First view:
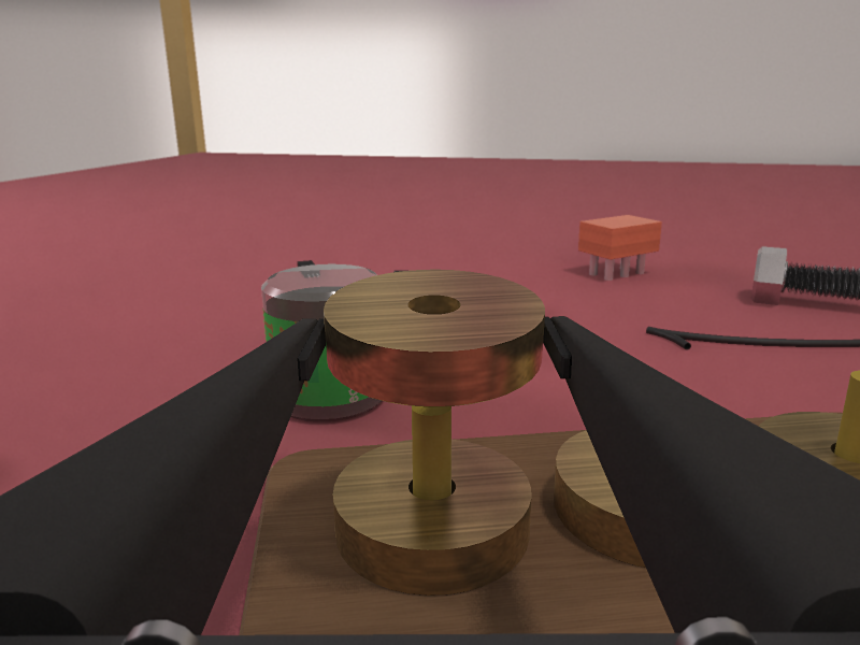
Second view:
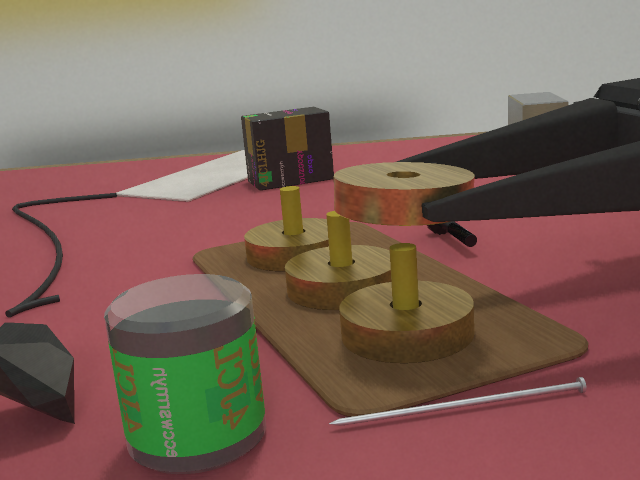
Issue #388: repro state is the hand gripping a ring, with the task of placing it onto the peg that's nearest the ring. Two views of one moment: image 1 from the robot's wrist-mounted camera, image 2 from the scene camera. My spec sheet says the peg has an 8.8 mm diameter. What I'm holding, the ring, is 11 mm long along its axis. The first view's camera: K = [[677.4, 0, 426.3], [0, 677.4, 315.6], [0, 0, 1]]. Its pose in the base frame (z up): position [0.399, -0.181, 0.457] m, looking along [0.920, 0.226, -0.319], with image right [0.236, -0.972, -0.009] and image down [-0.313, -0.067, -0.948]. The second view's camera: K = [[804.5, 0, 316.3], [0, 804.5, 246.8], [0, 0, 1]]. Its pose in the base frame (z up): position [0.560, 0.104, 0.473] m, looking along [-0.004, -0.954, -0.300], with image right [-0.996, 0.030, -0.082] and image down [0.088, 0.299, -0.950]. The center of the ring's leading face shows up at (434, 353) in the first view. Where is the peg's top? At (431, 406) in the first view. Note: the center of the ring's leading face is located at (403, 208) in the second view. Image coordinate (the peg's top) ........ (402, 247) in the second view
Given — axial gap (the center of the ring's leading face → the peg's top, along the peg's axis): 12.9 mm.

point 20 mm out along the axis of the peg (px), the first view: (430, 320)
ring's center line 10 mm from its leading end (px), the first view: (434, 310)
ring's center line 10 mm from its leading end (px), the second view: (403, 178)
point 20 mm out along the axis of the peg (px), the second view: (399, 188)
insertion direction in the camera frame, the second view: [0.08, 0.95, 0.30]
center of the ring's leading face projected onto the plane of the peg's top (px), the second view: (405, 245)
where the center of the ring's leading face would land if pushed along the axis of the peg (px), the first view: (434, 408)
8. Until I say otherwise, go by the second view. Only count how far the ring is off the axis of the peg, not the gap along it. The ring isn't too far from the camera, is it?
Yes, it is.
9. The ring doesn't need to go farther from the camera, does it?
No, it doesn't.
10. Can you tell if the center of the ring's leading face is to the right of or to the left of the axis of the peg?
right
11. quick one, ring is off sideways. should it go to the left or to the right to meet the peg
to the left
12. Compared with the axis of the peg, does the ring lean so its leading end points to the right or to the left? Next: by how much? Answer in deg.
left, 4 degrees
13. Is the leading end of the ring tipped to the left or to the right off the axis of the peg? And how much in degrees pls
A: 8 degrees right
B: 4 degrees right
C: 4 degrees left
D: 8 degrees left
C
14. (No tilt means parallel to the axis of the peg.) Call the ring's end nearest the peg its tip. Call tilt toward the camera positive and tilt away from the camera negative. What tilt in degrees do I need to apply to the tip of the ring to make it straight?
-2°
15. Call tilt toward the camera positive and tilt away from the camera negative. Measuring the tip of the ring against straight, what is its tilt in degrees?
+2°
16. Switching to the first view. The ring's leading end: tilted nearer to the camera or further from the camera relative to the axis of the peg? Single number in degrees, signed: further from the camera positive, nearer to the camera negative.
4
